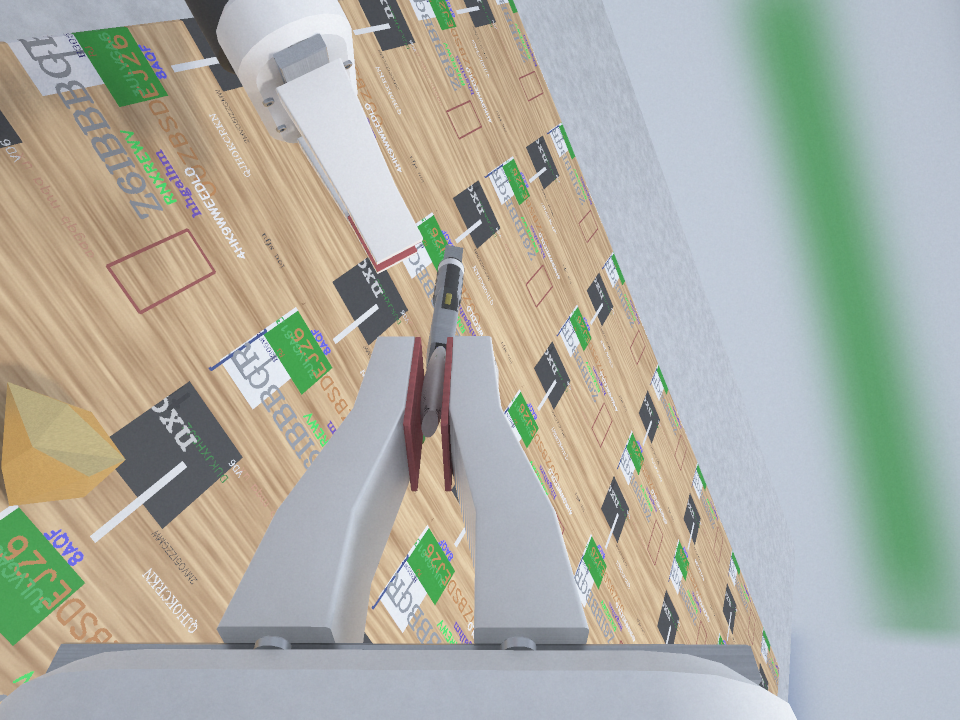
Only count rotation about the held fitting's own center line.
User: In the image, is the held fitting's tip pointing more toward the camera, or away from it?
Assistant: away
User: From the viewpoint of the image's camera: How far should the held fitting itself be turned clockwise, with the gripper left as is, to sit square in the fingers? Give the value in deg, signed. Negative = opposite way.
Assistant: -11
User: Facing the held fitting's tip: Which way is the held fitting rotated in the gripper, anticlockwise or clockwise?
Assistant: anticlockwise
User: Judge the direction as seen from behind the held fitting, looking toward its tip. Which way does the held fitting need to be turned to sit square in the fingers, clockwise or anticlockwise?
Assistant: anticlockwise
